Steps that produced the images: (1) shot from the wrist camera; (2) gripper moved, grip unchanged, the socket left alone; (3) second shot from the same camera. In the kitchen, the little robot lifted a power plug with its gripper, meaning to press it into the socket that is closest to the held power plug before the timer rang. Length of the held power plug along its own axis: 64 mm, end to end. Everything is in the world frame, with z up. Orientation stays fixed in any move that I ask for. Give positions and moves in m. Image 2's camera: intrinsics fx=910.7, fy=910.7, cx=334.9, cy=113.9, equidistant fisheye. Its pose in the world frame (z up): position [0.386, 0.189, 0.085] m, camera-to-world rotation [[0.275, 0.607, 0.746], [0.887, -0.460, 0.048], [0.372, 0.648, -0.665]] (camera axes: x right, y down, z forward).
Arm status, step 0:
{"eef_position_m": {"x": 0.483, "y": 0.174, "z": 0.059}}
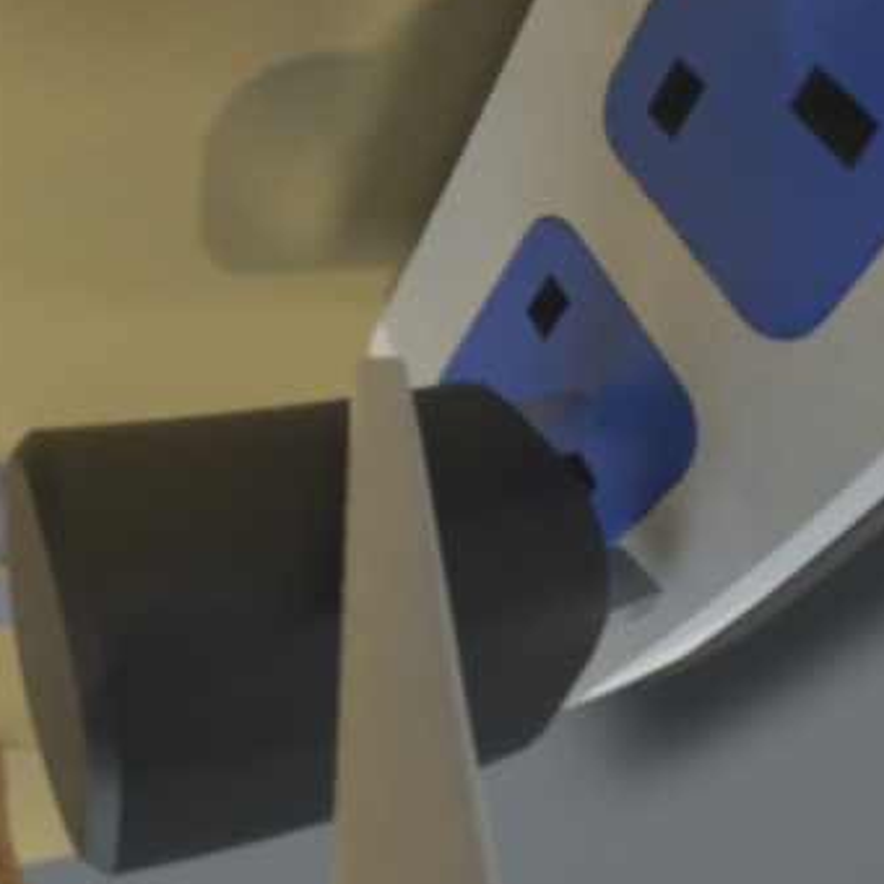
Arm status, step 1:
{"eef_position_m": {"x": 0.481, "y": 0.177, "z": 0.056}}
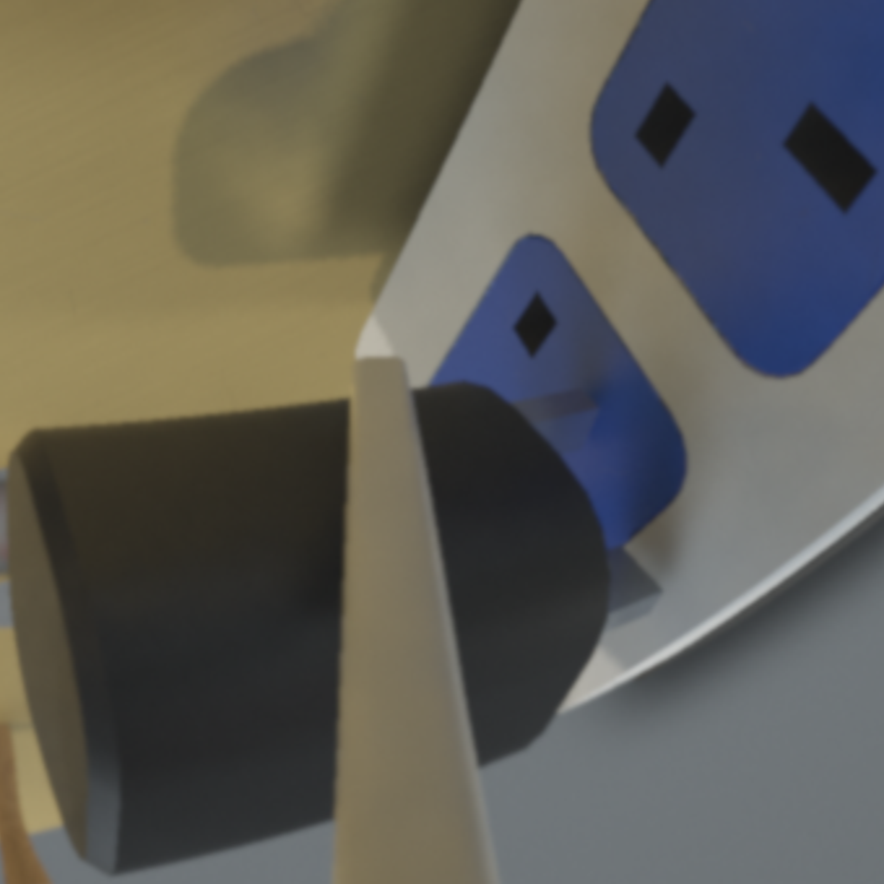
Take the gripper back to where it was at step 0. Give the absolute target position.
{"x": 0.483, "y": 0.174, "z": 0.059}
